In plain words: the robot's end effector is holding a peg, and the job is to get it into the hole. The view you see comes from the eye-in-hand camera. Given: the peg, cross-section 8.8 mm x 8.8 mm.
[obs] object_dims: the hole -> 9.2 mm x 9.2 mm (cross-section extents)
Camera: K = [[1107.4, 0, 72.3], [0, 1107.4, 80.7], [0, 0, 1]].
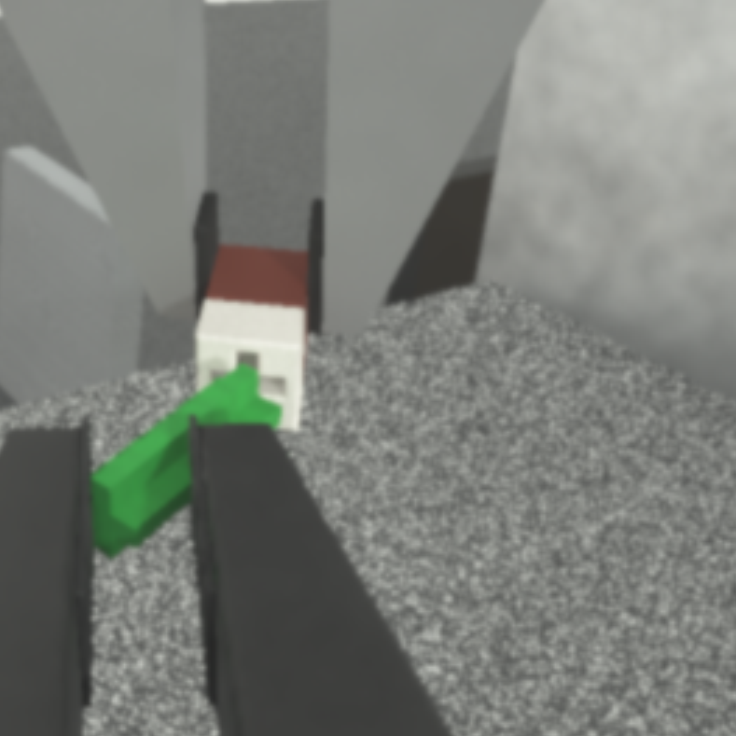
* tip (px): (249, 399)
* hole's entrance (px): (246, 384)
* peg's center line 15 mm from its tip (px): (169, 464)
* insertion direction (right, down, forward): [0.25, -0.36, 0.90]
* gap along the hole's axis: 6 mm
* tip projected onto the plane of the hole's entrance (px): (255, 369)
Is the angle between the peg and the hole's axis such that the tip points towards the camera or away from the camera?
towards
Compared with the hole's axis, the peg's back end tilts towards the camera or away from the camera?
away
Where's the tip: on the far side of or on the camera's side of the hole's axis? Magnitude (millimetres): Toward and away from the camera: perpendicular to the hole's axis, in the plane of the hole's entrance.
2 mm to the camera's side
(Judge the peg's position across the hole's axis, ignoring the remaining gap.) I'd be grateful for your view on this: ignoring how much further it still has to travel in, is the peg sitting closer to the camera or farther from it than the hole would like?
closer
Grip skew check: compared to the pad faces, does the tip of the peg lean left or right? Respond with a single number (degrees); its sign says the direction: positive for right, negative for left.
41
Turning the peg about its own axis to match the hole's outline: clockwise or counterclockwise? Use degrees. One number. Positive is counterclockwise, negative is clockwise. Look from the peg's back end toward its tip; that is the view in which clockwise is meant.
0
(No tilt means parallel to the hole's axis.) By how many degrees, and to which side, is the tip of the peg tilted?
28° to the right
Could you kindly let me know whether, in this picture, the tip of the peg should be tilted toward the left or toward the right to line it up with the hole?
The tip should be tilted toward the left.
